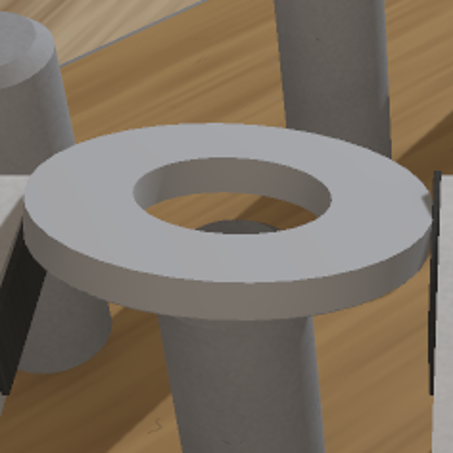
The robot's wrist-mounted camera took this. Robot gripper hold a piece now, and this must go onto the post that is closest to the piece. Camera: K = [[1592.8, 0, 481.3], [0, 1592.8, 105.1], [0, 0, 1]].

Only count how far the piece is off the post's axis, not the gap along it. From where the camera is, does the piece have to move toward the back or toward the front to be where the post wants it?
back
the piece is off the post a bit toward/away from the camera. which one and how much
toward, 4.4 mm
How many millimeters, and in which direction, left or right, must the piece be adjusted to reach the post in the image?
0.7 mm, left
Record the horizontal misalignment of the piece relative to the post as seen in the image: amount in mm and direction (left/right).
0.7 mm right
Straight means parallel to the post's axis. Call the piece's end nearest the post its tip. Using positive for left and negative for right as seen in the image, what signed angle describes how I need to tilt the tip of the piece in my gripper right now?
-9.6°
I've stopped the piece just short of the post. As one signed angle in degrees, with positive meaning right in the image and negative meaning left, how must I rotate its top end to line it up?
-9.6°
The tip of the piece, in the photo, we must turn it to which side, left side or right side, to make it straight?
right
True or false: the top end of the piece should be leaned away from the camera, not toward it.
False
